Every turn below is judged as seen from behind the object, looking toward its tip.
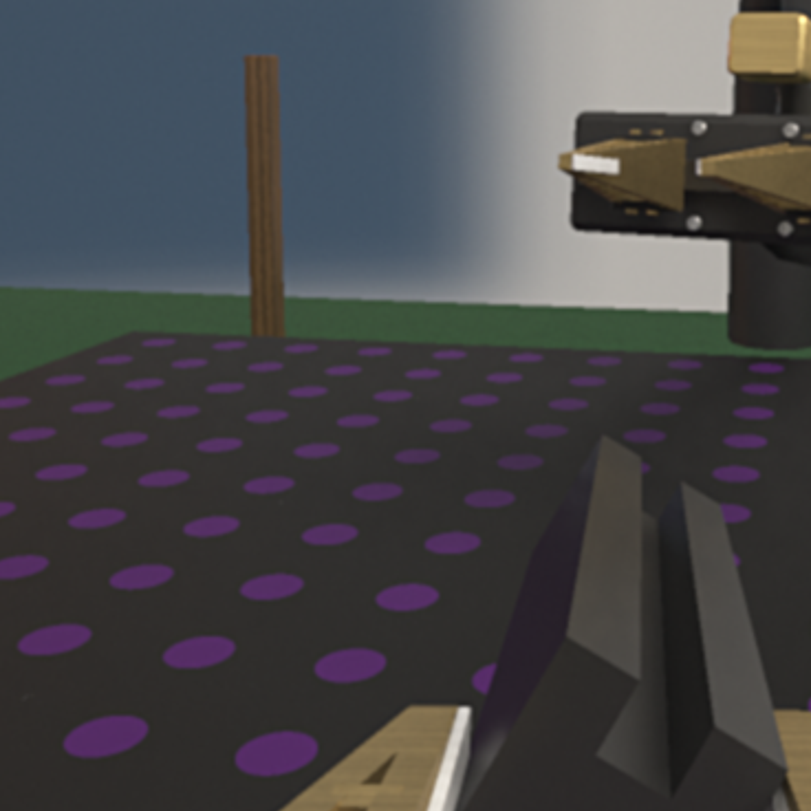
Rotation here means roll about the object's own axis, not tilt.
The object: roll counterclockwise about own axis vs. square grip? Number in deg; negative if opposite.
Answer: -30
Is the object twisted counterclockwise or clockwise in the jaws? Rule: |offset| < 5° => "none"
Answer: Clockwise
